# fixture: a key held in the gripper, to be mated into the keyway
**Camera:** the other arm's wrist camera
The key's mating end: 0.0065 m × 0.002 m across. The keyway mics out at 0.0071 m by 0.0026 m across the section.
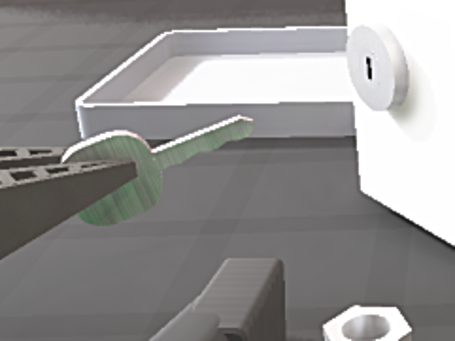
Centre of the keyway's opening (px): [369, 68]
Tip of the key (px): [253, 123]
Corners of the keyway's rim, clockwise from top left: [366, 56], [370, 58], [372, 80], [368, 78]
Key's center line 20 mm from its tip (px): [185, 149]
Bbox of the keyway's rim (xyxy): [366, 56, 372, 80]
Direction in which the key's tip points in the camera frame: [0.90, -0.37, 0.21]
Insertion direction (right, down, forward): [0.81, -0.23, 0.54]
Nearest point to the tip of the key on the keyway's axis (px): [250, 98]
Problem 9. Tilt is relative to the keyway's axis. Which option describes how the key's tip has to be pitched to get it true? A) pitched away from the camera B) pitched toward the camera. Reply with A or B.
A
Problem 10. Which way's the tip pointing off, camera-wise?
Toward the camera.
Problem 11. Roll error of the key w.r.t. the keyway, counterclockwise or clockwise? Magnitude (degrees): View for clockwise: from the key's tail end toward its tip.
Hard to tell from this view: probably between 5° clockwise and 34° counterclockwise. A closer look or another angle would help.
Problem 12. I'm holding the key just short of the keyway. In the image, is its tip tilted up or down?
Up
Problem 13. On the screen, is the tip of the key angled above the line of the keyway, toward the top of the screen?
Yes
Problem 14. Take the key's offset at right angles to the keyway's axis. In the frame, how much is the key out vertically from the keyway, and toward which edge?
7.0 mm, toward the bottom edge
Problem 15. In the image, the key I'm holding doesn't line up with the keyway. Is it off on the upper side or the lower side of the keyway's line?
lower
